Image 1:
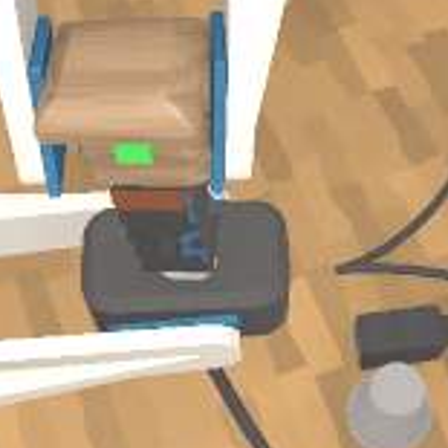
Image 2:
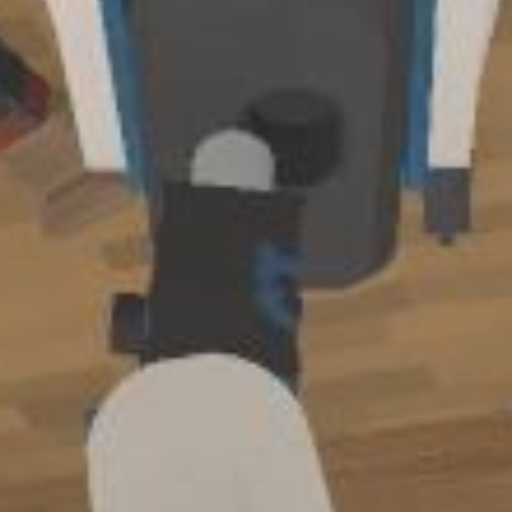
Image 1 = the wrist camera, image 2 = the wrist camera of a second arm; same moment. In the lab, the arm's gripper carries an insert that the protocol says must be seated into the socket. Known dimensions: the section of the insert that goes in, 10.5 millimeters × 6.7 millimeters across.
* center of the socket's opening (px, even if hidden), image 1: (169, 240)
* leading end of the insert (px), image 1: (187, 263)
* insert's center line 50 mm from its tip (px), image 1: (130, 99)
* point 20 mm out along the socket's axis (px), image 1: (158, 184)
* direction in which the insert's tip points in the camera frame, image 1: [0.18, 0.40, 0.90]
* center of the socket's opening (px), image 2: (294, 144)
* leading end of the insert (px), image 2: (231, 174)
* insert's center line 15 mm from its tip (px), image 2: (221, 306)
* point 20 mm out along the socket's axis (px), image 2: (287, 338)
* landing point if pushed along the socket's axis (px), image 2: (232, 170)
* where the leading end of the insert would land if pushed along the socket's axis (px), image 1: (188, 265)
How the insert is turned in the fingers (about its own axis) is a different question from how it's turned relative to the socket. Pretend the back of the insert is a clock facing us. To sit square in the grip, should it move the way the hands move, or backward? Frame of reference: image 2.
It should move backward, 8°.
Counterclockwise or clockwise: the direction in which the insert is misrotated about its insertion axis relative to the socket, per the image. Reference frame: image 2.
clockwise
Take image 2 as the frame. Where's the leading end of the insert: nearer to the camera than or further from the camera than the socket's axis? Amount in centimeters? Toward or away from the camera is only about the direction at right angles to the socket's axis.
further, 0.36 cm
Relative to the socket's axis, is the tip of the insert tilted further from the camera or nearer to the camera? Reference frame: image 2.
further
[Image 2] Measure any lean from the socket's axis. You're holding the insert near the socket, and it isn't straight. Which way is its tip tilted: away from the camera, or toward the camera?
away
